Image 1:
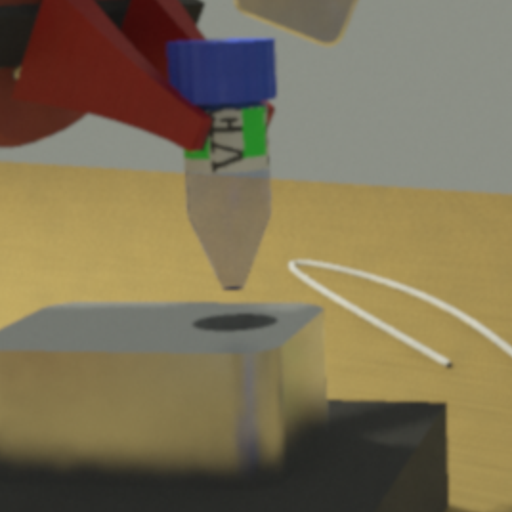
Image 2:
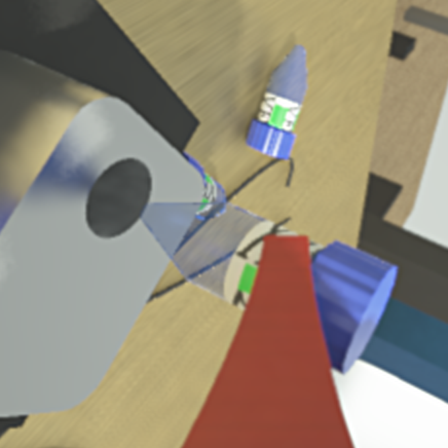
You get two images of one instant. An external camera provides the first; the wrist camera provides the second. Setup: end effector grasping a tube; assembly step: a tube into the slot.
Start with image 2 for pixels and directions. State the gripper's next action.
It's lined up and straight, so slide it straight in.
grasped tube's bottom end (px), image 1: x=233, y=288
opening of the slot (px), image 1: x=234, y=322
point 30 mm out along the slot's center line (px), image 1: x=229, y=208
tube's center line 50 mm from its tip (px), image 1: x=223, y=95
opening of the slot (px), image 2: x=120, y=198
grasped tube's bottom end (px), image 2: x=148, y=212
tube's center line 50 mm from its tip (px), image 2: x=317, y=294
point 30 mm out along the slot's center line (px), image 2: x=216, y=245
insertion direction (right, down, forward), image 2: [-0.89, -0.41, 0.22]
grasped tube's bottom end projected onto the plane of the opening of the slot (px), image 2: x=121, y=198
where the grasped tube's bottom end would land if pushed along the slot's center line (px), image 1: x=234, y=322
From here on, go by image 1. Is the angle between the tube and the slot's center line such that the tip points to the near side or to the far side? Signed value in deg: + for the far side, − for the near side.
0
